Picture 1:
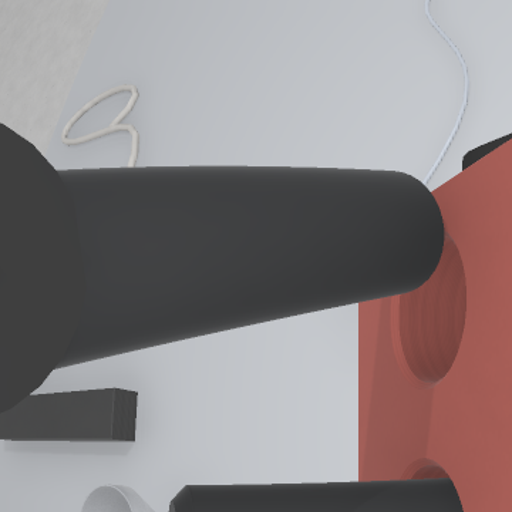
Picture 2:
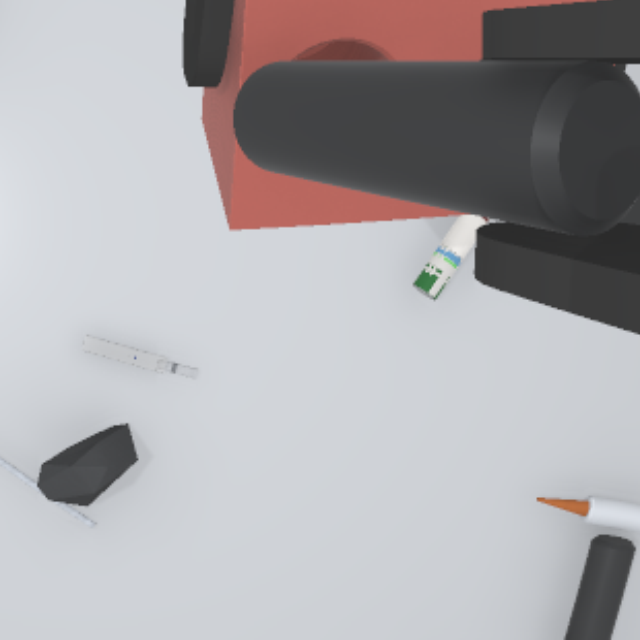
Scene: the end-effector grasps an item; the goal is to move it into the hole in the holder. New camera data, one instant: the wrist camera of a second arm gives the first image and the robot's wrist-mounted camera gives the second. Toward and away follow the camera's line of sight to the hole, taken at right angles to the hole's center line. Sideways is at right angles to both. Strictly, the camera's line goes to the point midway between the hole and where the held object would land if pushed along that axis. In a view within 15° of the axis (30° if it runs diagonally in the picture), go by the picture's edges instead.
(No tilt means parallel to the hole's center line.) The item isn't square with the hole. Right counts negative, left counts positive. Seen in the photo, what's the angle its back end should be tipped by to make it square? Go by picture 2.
25.6°
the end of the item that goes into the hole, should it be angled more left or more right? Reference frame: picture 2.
right
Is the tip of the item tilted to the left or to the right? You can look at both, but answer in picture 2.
The tip is tilted to the left.
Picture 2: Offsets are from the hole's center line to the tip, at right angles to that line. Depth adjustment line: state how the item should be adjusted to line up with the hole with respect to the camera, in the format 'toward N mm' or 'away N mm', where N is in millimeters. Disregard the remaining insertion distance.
away 5 mm
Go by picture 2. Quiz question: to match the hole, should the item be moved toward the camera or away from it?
Away from it
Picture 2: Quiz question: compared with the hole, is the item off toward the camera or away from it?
Toward it
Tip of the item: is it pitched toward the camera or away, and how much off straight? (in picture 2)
Away, 18.8°
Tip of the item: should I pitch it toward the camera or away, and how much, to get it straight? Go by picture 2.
Toward, 18.8°
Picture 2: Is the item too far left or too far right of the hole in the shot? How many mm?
Left, 10 mm
